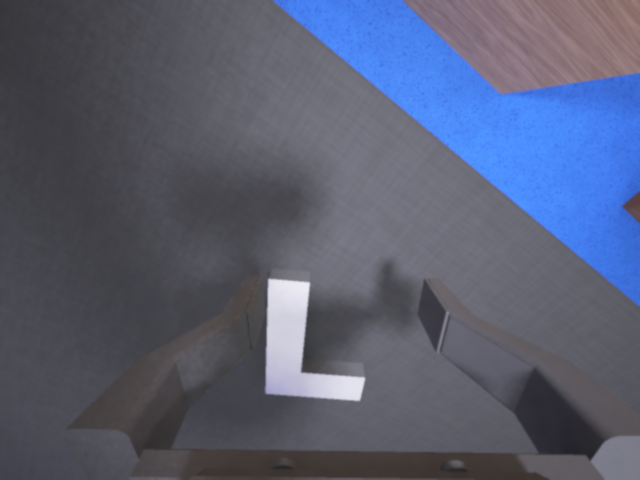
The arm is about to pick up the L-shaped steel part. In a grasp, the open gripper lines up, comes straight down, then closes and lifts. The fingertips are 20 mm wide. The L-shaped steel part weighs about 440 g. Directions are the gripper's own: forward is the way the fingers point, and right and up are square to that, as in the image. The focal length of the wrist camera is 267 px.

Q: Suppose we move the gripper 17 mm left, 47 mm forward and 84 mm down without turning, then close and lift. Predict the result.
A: It's held firmly, and lifts cleanly.

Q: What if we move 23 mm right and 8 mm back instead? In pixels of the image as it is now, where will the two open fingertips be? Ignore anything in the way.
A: [312, 306] and [479, 308]

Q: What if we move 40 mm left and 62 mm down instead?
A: [202, 386] and [332, 387]

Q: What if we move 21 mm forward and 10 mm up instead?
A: [270, 255] and [409, 256]
